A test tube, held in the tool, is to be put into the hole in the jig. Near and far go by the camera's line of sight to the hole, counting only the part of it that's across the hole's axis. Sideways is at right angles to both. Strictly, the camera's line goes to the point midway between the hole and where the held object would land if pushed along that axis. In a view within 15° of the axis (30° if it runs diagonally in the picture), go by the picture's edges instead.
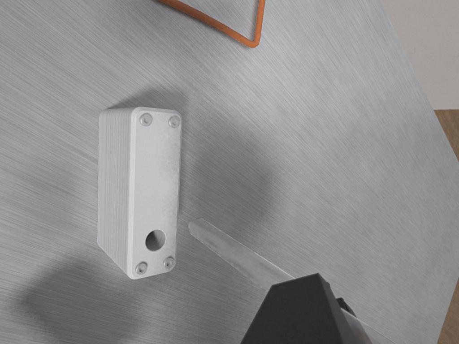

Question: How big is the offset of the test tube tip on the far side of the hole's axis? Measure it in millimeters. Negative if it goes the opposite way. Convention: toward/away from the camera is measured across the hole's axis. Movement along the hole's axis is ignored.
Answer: +8.3
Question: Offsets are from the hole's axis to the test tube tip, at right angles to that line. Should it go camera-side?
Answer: Yes.
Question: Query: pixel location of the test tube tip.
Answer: [189, 221]
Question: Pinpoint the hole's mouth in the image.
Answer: [156, 240]
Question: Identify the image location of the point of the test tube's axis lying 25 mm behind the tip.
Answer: [218, 241]
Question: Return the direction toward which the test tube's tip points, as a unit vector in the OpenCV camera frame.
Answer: [-0.56, -0.20, 0.80]
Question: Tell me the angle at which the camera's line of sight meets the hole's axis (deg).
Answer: 31
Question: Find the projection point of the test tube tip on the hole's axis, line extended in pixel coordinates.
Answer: [159, 242]
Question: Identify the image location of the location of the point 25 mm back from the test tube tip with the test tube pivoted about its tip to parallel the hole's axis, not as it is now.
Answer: [220, 236]
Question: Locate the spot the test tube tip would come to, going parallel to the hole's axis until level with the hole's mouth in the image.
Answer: [185, 219]
